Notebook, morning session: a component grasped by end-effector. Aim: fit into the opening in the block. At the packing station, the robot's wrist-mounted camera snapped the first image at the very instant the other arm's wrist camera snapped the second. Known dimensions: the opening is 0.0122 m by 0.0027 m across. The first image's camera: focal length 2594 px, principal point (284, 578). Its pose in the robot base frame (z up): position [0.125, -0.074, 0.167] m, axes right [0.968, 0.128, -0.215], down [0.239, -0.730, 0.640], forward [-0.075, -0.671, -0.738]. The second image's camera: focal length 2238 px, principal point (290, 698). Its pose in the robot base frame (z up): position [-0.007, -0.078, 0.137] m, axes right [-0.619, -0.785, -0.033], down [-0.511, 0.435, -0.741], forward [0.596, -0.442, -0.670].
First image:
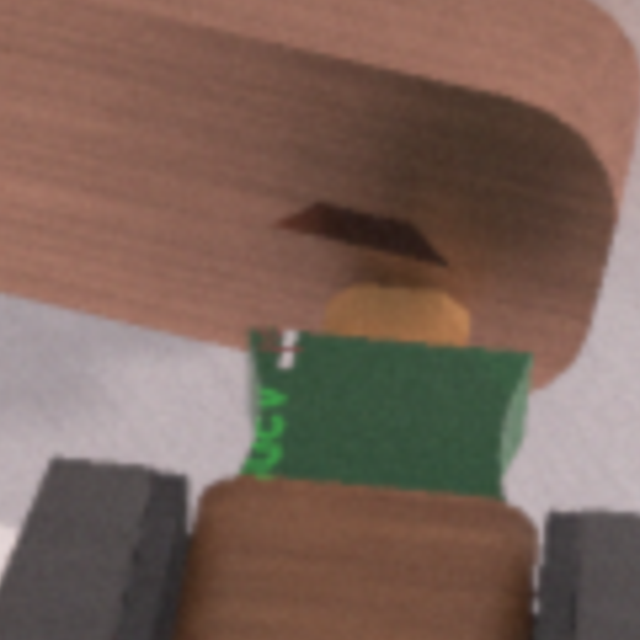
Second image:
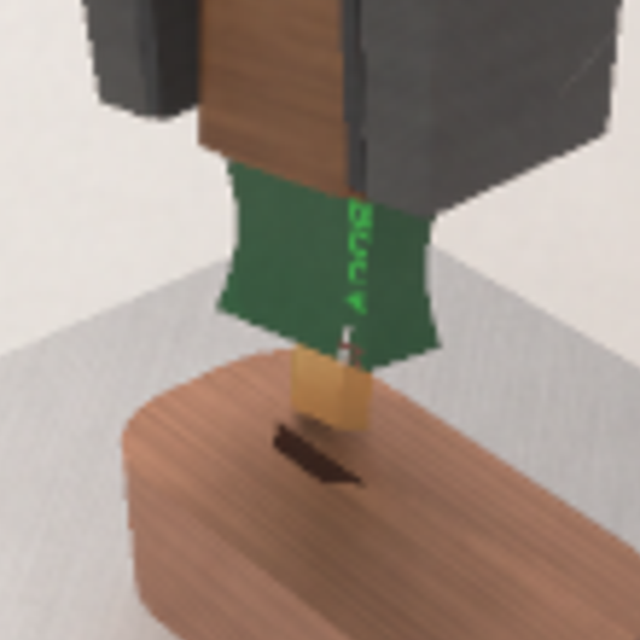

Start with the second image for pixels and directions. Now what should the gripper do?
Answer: Tilt the component's back end 4° to the left and 12° toward the viewer, pivoting on its tip. Twist it 5° clockwise, as seen from its back end. Move the component 1.2 mm to the left and 4.9 mm toward the viewer. Then push it straight in.
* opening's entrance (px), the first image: (363, 230)
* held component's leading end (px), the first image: (399, 296)
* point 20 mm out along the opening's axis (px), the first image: (297, 415)
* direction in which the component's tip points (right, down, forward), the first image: [0.12, -0.78, 0.61]
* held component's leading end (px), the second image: (322, 416)
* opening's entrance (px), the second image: (309, 458)
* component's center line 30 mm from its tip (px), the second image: (338, 56)
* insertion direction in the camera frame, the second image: [0.03, 0.74, 0.67]
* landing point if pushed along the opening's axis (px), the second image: (322, 423)
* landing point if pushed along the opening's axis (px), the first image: (401, 290)

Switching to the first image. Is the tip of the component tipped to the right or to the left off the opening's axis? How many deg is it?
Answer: left, 8°

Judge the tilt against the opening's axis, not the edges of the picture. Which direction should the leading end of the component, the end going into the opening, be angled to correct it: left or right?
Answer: right
